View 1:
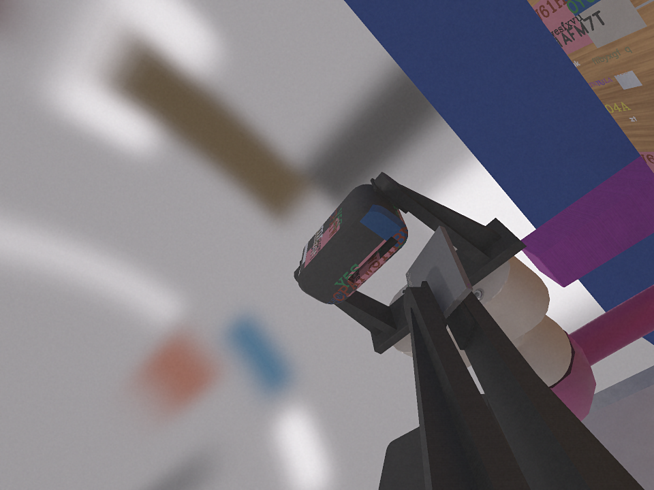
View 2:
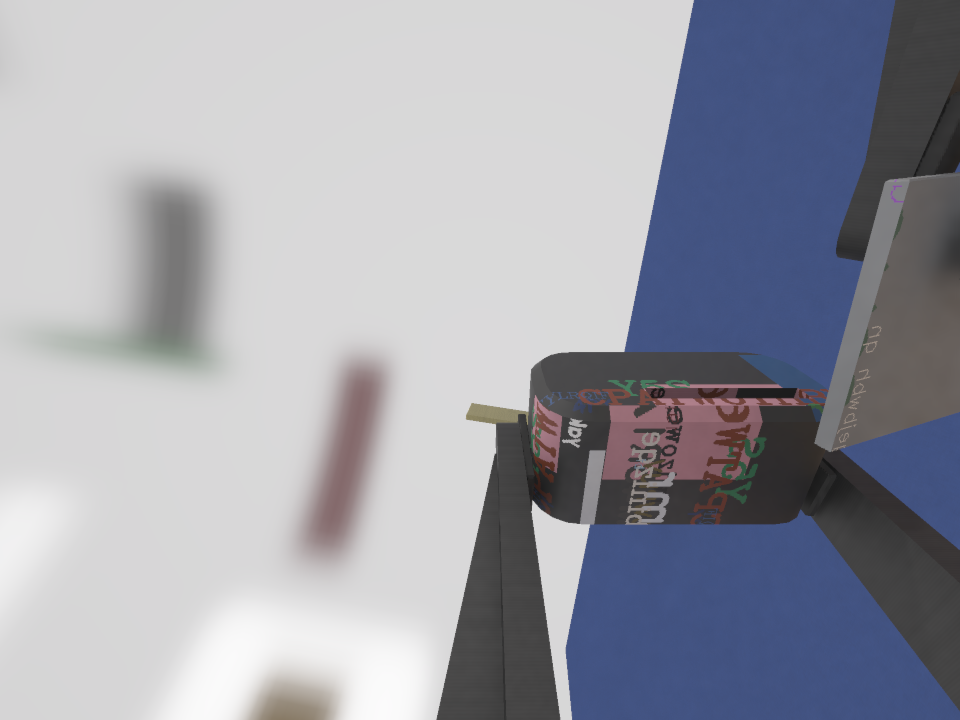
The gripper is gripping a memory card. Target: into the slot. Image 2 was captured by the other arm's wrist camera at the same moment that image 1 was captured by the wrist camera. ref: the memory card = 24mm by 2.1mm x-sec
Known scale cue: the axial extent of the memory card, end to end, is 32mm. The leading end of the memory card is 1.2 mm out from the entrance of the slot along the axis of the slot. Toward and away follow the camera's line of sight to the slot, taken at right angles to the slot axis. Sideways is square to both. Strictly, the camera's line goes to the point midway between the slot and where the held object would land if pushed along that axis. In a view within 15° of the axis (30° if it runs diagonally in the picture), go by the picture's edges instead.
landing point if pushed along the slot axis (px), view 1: [423, 250]
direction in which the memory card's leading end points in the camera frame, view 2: [0.08, 0.92, 0.39]
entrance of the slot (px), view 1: [371, 261]
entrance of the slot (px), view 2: [726, 393]
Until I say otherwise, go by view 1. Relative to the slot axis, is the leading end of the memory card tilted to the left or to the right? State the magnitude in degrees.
right, 5°
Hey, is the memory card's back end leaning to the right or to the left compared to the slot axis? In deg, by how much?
left, 5°
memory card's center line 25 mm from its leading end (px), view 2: [955, 238]
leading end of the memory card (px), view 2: [889, 428]
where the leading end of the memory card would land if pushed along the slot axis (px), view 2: [885, 435]
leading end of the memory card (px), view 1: [423, 251]
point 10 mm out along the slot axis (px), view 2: [742, 335]
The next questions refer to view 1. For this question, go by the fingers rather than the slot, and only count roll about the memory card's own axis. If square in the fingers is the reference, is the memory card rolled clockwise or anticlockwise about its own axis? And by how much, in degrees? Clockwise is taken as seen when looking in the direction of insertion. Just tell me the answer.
clockwise, 19°
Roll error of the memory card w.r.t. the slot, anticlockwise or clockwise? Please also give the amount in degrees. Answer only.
anticlockwise, 17°
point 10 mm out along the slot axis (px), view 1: [374, 277]
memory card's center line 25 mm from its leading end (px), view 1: [438, 299]
